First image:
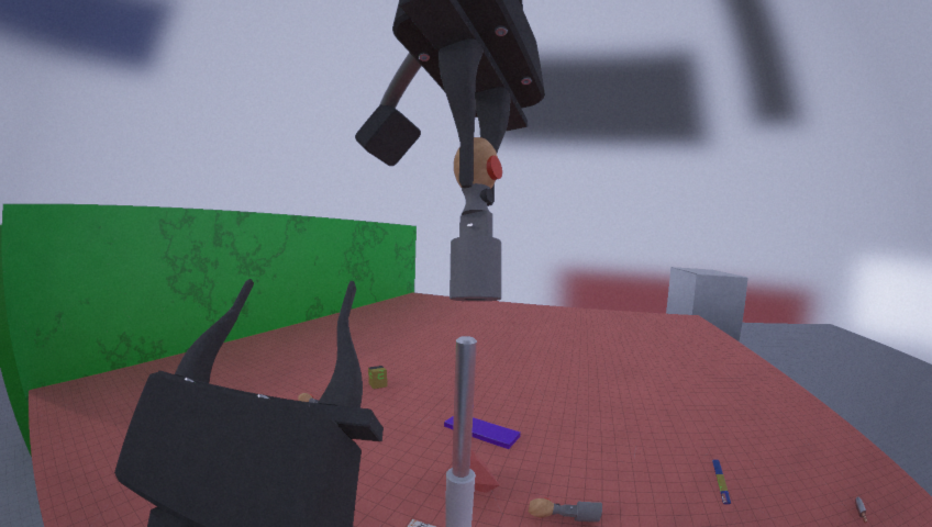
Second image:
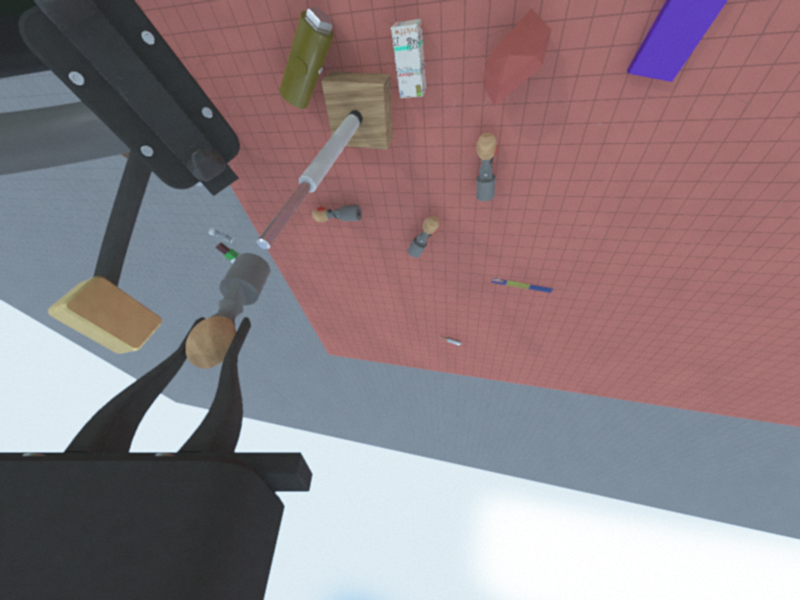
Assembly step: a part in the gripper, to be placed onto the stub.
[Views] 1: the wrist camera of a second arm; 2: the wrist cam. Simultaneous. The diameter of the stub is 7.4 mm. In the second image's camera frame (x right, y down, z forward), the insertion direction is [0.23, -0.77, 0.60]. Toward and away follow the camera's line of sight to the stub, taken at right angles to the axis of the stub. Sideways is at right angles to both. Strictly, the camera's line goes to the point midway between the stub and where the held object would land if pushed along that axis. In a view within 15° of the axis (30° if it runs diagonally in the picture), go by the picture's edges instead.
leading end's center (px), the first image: (475, 299)
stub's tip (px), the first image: (466, 338)
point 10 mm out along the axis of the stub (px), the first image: (467, 310)
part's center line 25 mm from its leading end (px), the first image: (476, 229)
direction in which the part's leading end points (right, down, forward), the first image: [-0.01, 0.98, -0.19]
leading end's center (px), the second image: (253, 266)
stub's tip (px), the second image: (262, 245)
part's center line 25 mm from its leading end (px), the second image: (235, 298)
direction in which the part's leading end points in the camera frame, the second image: [0.00, -0.69, 0.72]
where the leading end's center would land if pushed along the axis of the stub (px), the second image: (265, 248)
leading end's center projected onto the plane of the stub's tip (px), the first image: (473, 338)
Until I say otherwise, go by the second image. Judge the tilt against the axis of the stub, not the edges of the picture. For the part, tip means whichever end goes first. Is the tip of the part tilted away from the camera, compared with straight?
Yes
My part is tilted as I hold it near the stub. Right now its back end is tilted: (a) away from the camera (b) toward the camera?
b
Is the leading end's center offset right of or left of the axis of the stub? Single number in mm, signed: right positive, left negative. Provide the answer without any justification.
2
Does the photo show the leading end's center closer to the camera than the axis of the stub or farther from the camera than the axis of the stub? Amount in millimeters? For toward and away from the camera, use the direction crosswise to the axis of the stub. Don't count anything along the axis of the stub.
1 mm farther
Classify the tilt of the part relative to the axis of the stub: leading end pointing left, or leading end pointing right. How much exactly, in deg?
4.5° left
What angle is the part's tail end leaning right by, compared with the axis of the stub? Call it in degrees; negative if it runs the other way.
4.5
